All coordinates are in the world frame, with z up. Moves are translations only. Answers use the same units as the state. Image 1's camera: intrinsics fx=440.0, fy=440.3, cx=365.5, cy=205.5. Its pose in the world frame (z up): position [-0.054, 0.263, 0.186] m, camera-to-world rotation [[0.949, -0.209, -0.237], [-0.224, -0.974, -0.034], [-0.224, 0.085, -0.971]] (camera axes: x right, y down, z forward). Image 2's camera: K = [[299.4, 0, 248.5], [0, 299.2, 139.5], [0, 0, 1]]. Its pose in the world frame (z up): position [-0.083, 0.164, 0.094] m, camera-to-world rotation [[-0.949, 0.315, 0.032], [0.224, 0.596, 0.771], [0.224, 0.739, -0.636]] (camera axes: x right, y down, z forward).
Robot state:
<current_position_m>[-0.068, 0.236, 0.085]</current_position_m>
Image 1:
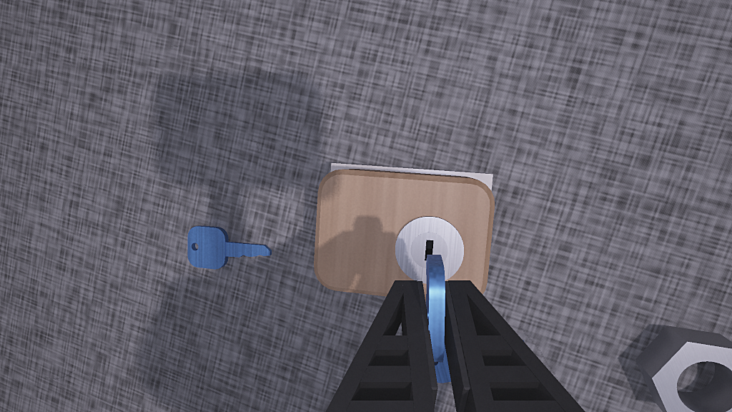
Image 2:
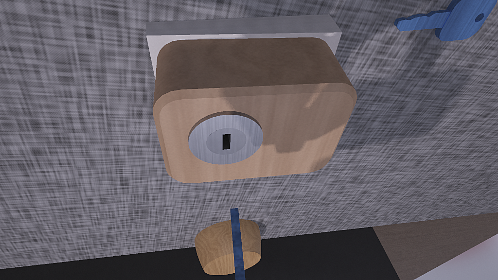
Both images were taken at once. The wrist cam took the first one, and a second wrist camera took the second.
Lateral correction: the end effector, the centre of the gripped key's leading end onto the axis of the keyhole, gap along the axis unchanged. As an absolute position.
[-0.068, 0.236, 0.085]
